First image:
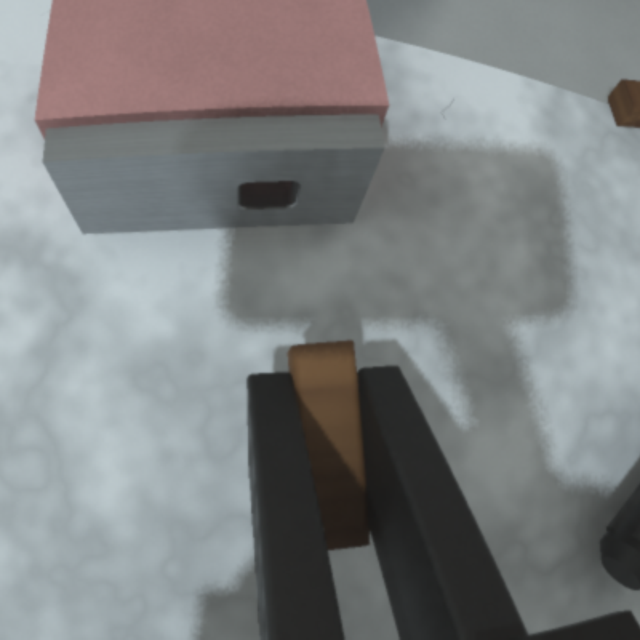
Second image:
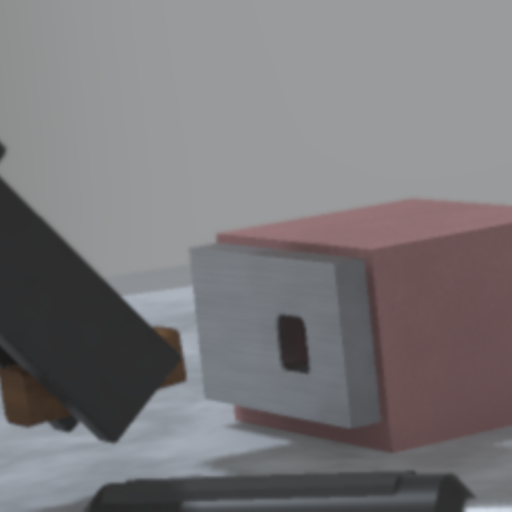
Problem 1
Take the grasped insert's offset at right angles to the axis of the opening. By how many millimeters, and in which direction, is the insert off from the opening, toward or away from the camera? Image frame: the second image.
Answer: 7 mm toward the camera

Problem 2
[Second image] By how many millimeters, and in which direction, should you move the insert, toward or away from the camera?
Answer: 7 mm away from the camera

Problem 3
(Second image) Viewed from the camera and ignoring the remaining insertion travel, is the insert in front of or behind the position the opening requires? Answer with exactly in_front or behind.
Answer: in_front

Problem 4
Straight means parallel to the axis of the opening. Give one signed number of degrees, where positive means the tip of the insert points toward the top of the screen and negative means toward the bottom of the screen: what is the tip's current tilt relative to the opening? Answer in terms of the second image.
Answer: 4

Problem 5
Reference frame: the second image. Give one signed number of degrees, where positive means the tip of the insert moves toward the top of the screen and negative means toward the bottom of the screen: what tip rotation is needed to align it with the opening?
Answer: -4

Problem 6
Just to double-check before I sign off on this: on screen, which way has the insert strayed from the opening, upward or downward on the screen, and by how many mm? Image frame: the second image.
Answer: Upward, 3 mm
